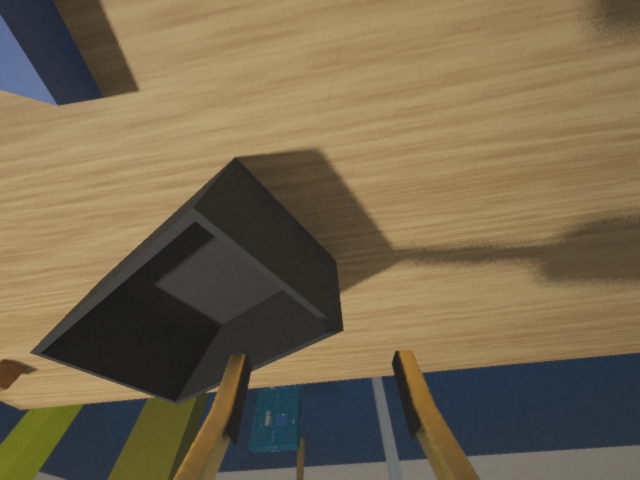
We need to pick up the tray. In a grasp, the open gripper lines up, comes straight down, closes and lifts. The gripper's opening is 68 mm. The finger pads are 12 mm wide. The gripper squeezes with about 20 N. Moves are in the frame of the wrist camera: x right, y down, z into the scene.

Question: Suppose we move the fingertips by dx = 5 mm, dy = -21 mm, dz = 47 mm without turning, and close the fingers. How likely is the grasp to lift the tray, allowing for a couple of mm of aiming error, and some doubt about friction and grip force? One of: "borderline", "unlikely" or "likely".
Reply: likely
